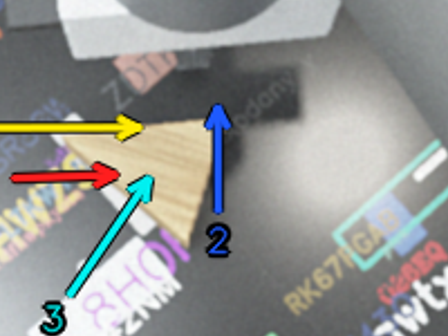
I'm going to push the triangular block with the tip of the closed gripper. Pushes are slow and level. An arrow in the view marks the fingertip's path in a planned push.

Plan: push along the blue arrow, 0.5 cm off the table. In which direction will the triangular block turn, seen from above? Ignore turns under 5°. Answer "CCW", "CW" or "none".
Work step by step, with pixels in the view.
The push goes from (218, 210) to (217, 108).
In the view, it goes mostly up.
The center of mass is at (157, 171).
The push's line passes right of the center of mass.
Pushing up, right of the center of mass, turns it counterclockwise.
Answer: CCW
